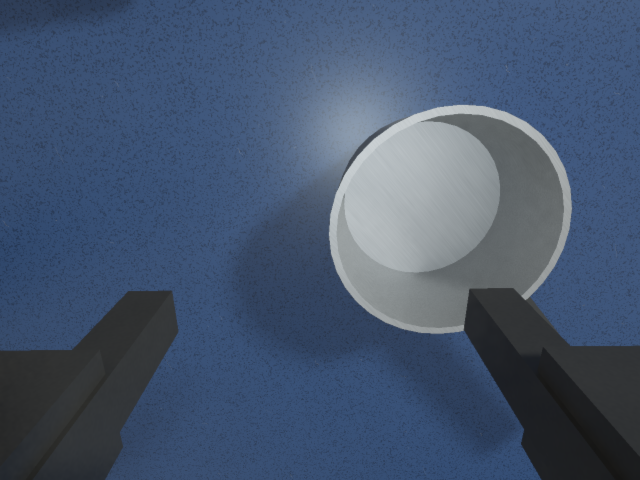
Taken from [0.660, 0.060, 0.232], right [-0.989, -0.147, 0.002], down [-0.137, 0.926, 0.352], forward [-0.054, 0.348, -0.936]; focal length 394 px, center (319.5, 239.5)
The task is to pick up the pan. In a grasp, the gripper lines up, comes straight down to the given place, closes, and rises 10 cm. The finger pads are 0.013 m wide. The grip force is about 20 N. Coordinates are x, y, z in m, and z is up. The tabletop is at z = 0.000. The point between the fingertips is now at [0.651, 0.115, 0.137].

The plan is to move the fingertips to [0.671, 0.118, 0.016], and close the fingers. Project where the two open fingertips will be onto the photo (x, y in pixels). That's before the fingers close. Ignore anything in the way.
[213, 198] and [356, 197]

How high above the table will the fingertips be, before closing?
0.016 m

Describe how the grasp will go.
It's held firmly, and lifts cleanly.
